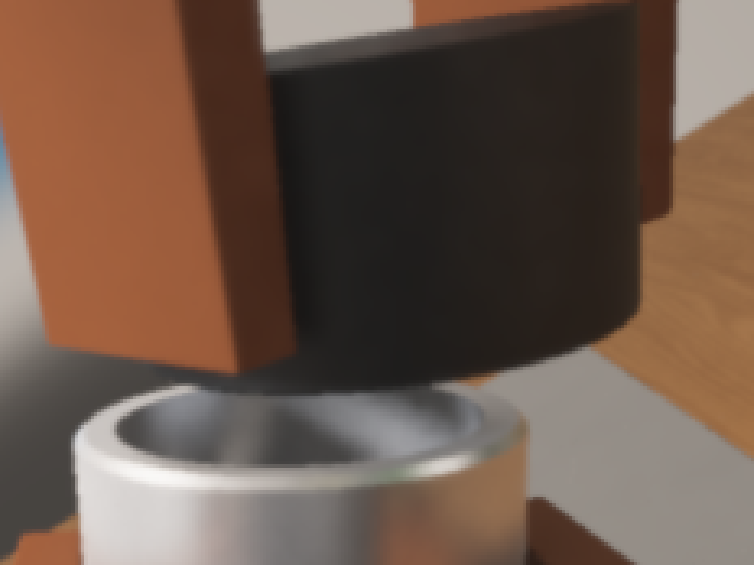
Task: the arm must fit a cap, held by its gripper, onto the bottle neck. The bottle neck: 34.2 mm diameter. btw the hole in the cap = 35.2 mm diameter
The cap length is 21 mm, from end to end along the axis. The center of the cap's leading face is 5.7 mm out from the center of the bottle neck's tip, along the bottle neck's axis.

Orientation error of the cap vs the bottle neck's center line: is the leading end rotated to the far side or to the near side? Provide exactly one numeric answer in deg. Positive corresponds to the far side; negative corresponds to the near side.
4
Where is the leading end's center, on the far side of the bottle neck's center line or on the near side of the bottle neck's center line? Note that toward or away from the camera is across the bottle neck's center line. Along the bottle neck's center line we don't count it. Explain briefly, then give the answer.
Leading end at (379, 324), bottle neck at (294, 417)
Gap along the axis ≈ 5.7 mm
Pushed straight on, it lands at (379, 394)
Its miss has a component of 20.0 px to the far side
Scale that way ≈ 2.92 px/mm
Offset = 20.0 / 2.92 = 6.8 mm
Answer: Far side
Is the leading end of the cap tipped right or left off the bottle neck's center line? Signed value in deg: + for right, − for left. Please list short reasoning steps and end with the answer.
Leading end at (379, 324)
20 mm back along its center line: (358, 61)
If it were straight, that would be at (377, 58)
The difference has a component of 19.4 px left
At about 13.79 px/mm, that's 19.4 / 13.79 = 1.4 mm
Its rear end leans asin(1.4 / 20) = 4° that way, so its leading end points right
Answer: 4
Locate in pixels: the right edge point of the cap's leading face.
(635, 295)
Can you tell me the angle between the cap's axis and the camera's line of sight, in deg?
76 degrees
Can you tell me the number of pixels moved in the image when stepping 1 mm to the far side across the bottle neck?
3.1
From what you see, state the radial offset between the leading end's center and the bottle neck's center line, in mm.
9.5 mm
